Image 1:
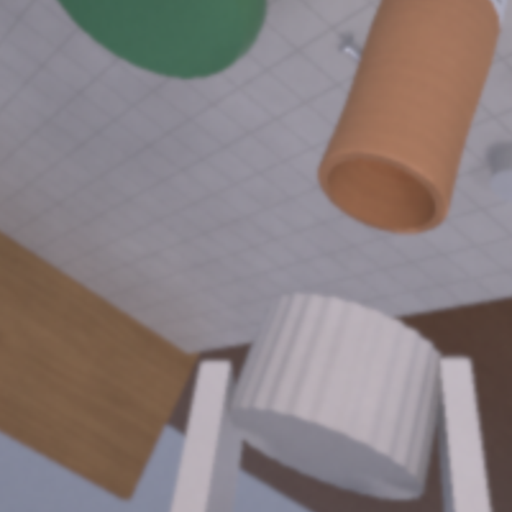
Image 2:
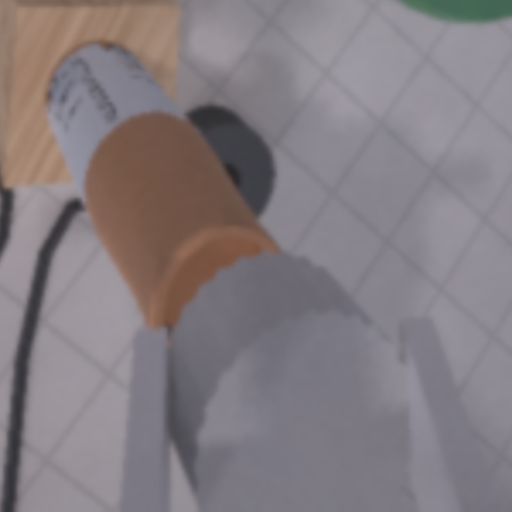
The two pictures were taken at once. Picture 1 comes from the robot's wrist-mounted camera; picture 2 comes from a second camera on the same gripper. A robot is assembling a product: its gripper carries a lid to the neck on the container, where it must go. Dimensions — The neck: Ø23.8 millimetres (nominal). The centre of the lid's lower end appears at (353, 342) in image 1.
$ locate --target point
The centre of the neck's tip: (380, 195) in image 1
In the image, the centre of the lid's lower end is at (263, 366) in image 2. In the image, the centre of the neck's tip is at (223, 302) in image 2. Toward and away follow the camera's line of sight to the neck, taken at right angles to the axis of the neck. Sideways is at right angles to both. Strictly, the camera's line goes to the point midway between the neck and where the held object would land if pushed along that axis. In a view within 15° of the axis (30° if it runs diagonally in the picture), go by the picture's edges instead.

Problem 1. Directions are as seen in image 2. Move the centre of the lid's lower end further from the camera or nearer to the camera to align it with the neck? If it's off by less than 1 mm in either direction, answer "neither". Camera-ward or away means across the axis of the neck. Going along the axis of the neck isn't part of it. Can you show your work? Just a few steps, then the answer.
Image 2: leading end at (263, 366), neck at (223, 302)
Image 1: leading end at (353, 342), neck at (380, 195)
Let g be the gap along the axis, d the offset away from image 2's camera, and s the offset to the right in image 2
s ≈ 0.1 mm
In image 2 it looks 8.7 mm out along the axis: 0.55 g + 0.83 d = 8.7
In image 1 it looks 21.8 mm out along the axis: 0.85 g - 0.4 d + 0.34 s = 21.8
Solving: g = 23.3 mm, d = -4.9 mm
Final answer: further
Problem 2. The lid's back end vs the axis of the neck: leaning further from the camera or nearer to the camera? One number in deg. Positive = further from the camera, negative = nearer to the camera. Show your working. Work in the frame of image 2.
If it were straight, the lid would be seen about 37° from end-on
It's seen about 36° from end-on
Its back end leans 37 - 36 = 1° nearer to the camera, so its leading end points further from the camera
Final answer: -1
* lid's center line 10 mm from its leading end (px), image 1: (333, 413)
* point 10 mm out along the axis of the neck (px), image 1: (363, 246)
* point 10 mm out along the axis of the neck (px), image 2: (246, 339)
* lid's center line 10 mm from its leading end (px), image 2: (292, 414)
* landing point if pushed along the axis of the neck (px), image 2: (208, 276)
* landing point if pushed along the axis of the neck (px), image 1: (393, 212)
